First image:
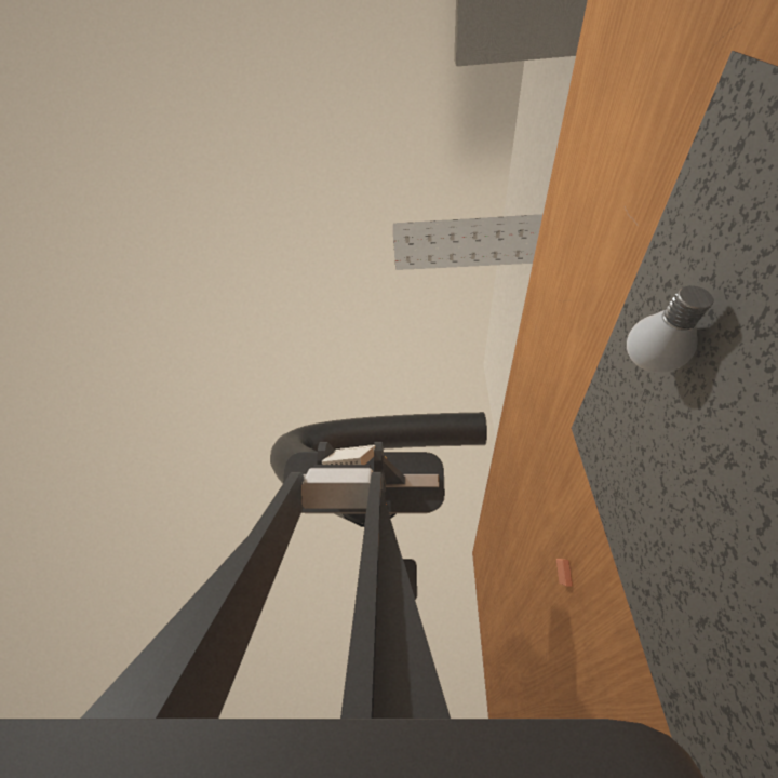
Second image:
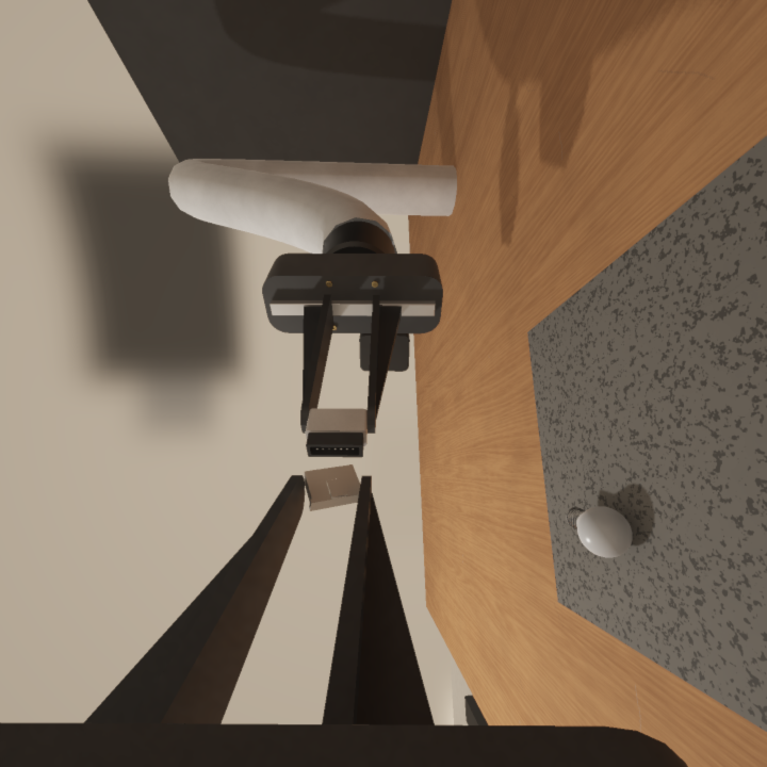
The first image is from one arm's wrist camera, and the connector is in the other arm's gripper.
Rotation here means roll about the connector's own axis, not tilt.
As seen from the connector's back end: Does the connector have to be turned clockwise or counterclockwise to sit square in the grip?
Counterclockwise
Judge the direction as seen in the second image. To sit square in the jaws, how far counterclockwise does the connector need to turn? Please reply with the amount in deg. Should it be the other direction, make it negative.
13.9
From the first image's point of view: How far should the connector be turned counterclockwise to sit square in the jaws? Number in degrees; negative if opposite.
-13.9
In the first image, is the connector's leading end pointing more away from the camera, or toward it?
Toward
